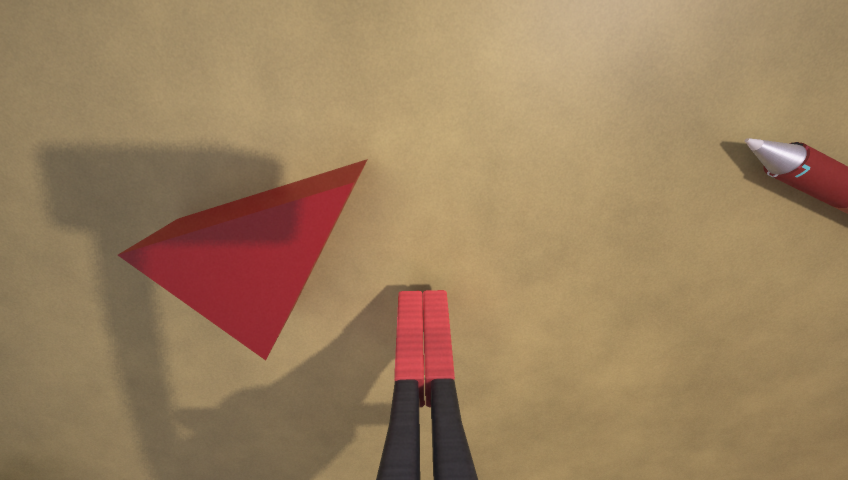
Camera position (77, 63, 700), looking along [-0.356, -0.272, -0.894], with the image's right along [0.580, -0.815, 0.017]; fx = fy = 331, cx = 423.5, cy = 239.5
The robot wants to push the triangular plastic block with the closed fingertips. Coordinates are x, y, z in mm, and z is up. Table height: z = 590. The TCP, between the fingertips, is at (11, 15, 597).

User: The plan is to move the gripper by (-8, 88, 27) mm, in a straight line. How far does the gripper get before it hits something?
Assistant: About 33 mm
